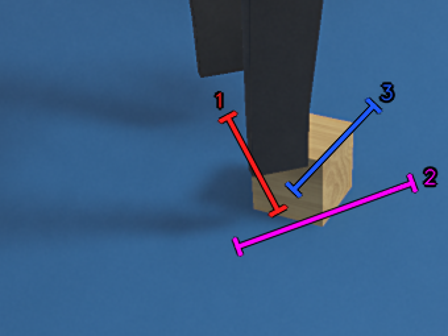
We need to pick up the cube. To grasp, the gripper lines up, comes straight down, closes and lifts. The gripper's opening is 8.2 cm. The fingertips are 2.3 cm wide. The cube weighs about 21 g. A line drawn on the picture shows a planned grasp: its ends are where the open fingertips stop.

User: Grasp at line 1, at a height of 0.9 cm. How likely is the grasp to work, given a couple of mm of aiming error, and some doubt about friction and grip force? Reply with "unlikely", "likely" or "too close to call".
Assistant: unlikely
